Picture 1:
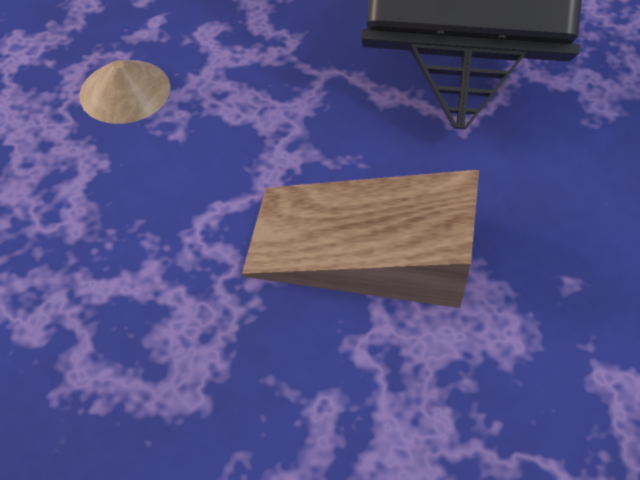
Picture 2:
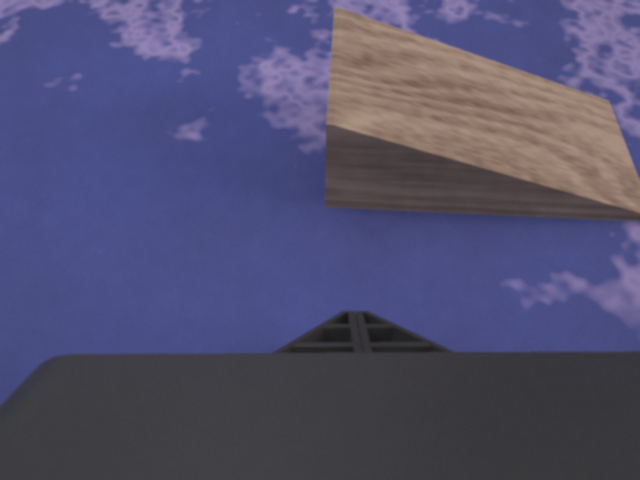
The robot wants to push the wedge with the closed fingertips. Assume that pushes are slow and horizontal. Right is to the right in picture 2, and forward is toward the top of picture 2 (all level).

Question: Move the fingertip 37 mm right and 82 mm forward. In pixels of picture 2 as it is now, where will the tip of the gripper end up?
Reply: [447, 120]

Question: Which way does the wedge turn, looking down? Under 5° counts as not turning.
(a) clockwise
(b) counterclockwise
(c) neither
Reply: c

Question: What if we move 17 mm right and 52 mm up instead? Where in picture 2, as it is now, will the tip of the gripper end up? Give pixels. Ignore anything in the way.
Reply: [458, 216]

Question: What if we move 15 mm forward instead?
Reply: [352, 280]

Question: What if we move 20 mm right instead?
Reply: [425, 326]

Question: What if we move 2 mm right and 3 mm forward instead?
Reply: [360, 315]

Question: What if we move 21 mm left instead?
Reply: [280, 326]

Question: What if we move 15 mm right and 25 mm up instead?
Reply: [422, 284]
